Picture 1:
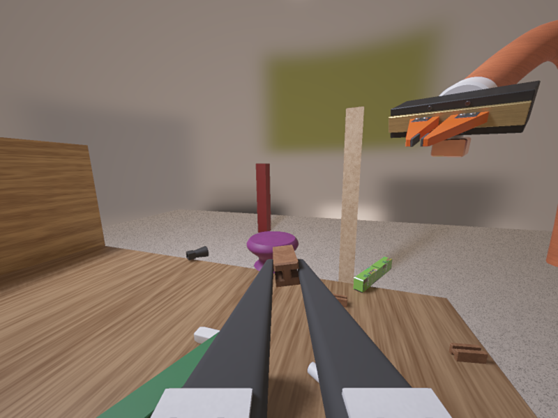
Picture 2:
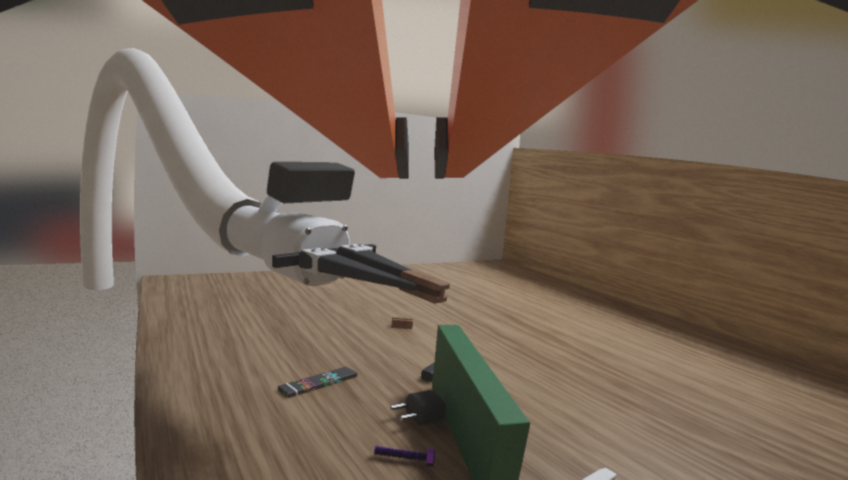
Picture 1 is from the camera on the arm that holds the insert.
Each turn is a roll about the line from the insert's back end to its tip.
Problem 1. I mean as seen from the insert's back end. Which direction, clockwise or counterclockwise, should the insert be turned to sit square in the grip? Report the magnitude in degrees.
5.4° clockwise
